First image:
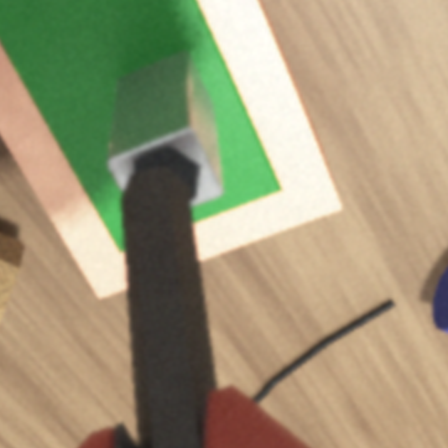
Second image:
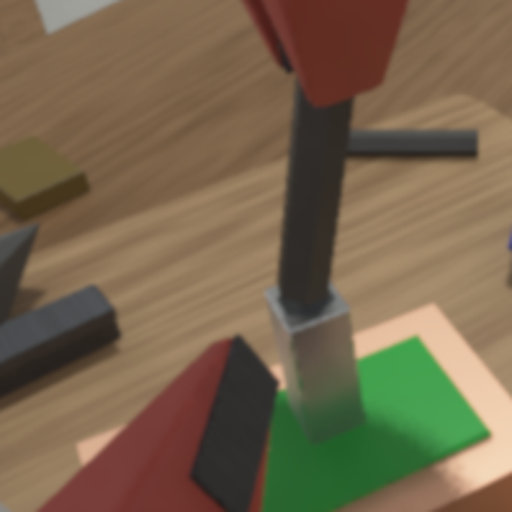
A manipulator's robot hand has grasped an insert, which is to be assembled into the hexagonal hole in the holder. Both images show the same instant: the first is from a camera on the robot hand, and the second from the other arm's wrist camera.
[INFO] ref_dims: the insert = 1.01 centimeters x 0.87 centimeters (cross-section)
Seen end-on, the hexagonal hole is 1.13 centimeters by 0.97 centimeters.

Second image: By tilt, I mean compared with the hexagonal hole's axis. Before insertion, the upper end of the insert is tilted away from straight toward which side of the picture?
Right
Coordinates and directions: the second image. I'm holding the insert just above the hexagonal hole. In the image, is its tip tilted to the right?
No
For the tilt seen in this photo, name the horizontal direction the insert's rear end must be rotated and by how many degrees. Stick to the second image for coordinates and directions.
Left, 13.3°
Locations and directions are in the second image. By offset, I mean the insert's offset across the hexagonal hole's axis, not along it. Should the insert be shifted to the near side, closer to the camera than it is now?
No
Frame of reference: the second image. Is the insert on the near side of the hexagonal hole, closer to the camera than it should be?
Yes
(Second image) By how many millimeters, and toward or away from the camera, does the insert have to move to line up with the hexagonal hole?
1.7 mm away from the camera.
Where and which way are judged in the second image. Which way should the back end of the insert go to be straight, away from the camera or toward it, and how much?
Toward the camera, 2.2 degrees.
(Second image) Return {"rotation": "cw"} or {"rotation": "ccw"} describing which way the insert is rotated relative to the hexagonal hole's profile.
{"rotation": "cw"}
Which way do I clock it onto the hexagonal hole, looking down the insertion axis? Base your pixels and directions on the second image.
Counterclockwise
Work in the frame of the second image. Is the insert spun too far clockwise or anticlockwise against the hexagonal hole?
clockwise
